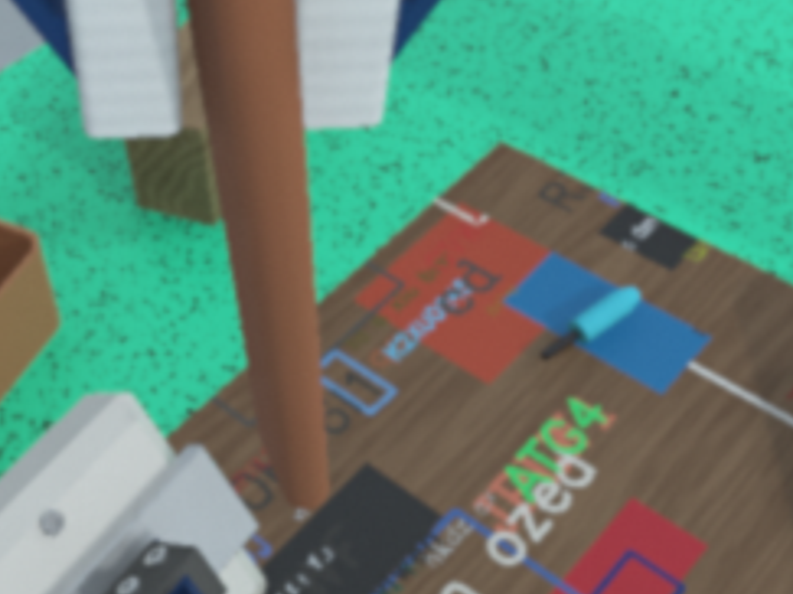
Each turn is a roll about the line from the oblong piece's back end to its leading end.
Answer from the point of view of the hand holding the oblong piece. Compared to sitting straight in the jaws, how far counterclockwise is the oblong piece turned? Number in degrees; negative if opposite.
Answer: +17
